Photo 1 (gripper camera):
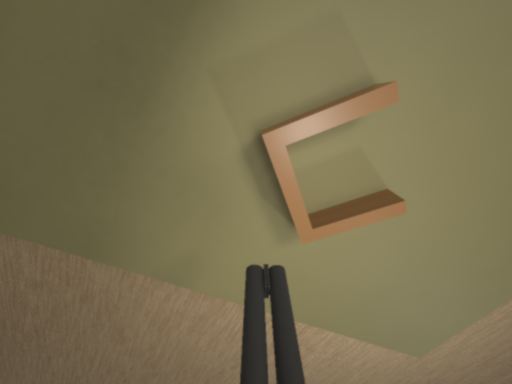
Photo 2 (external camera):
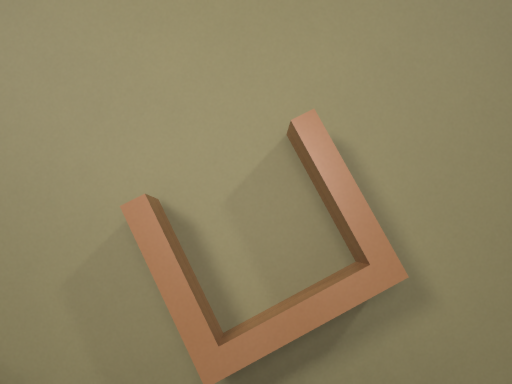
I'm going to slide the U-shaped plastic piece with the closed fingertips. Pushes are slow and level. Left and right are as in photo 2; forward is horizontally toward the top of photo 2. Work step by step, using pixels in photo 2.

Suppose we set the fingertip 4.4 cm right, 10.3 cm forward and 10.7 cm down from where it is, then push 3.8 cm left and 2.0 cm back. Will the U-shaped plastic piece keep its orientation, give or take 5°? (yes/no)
Center of mass: [273, 262]
Path: [388, 202] to [333, 231]
Looking along the push, its line passes 0.1 cm left of the center of mass.
That leaves almost no lever to turn it.
Answer: yes
